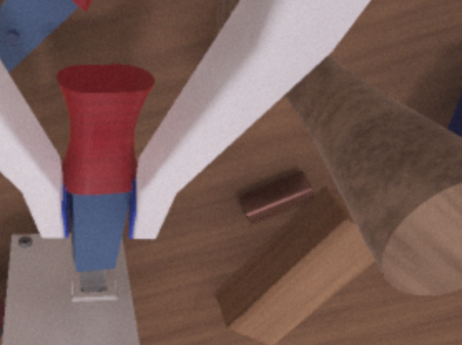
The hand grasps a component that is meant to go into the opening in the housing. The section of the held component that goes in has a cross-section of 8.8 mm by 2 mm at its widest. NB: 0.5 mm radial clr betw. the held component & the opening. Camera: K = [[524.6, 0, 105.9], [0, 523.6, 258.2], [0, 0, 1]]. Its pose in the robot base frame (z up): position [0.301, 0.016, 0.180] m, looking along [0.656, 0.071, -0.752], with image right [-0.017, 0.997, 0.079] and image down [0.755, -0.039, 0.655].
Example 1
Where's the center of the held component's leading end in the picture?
(91, 290)
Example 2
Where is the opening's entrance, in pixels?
(94, 288)
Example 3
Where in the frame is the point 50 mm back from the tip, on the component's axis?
(100, 165)
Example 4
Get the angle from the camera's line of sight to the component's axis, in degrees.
43.7°
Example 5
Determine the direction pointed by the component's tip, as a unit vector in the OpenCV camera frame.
[-0.06, 0.73, 0.68]
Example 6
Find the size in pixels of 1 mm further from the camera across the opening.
2.0
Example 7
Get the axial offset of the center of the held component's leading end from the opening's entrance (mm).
2.8 mm
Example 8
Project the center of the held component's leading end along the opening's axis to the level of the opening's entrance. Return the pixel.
(91, 296)
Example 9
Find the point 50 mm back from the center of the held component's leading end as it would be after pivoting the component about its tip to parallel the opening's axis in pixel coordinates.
(91, 161)
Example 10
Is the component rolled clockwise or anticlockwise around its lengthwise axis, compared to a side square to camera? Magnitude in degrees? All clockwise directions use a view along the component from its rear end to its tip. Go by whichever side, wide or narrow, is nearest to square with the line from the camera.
Anticlockwise, 13.2°
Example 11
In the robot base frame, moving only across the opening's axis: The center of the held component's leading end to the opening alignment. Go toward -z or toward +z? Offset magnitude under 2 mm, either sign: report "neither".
-z
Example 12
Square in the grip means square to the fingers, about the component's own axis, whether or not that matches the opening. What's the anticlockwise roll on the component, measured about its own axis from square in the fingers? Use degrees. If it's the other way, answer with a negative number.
11.4
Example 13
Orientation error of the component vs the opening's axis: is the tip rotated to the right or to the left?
Left
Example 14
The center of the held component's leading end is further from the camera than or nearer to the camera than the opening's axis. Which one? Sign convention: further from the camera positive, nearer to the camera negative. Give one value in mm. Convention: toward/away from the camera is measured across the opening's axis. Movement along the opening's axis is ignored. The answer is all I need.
-3.9
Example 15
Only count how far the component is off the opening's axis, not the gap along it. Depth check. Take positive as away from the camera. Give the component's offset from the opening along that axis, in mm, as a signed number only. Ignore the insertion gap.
-3.9
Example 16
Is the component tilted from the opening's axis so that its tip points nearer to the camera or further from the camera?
Further
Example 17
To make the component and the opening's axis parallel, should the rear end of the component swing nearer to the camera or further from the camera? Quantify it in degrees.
Further, 1.9°
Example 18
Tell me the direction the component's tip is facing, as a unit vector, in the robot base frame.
[1.00, -0.04, -0.04]
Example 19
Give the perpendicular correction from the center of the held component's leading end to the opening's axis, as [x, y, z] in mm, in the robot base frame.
[0.0, 1.0, -3.9]
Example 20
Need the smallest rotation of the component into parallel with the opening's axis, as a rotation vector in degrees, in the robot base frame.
[0, -2, 3]
